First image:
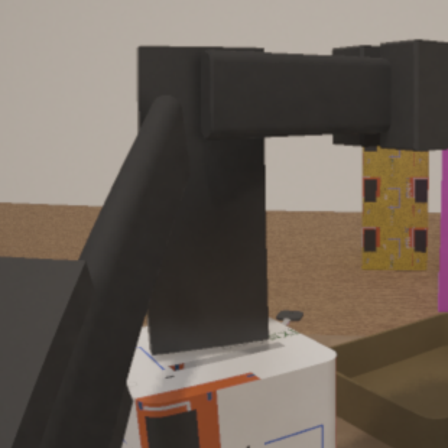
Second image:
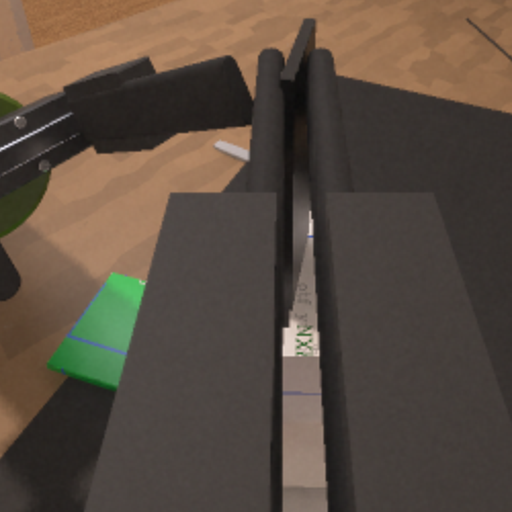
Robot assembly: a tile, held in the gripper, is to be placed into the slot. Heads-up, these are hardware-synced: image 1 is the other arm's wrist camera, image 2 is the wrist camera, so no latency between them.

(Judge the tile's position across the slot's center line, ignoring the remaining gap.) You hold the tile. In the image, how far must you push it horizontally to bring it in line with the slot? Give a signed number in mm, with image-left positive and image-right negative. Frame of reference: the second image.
+4 mm
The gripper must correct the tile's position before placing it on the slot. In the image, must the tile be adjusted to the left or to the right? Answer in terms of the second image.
To the left
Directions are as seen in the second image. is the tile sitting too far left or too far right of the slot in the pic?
too far right
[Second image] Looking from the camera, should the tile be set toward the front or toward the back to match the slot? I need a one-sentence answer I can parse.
It should be set toward the front.
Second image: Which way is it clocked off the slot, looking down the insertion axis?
Clockwise
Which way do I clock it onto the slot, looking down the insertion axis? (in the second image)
Counterclockwise
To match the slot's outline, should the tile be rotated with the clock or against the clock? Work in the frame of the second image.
against
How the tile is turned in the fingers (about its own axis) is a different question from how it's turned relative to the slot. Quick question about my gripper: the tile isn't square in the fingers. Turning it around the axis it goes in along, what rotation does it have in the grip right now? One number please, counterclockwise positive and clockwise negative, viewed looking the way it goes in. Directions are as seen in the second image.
-11°
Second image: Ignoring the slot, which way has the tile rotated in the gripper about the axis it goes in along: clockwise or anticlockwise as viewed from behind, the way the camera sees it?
clockwise
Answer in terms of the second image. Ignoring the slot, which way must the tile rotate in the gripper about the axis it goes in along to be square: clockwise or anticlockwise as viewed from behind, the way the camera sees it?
anticlockwise
